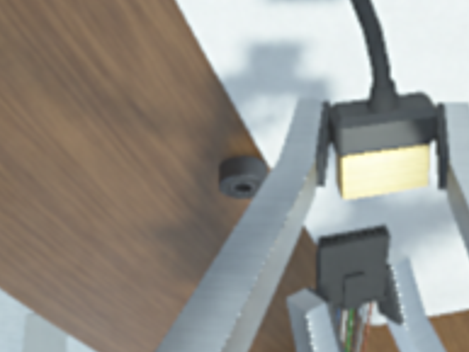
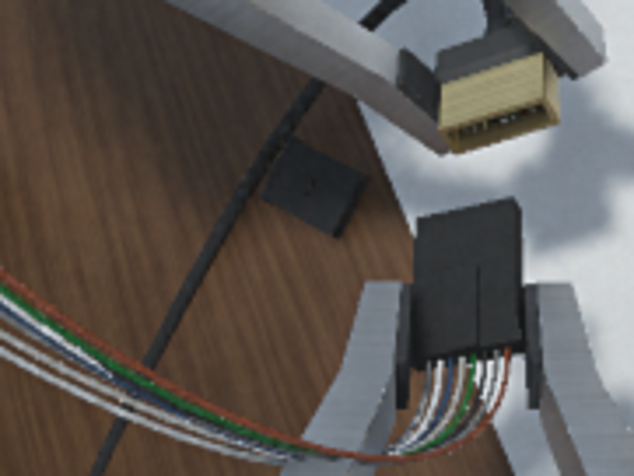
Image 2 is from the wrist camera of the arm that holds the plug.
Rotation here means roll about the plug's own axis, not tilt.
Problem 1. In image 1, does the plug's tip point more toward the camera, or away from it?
toward
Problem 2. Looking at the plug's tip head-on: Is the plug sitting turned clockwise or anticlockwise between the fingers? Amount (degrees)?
20.8° clockwise
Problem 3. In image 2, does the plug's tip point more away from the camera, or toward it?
away
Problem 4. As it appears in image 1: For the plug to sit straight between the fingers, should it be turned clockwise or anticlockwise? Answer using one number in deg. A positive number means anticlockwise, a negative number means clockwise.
20.8
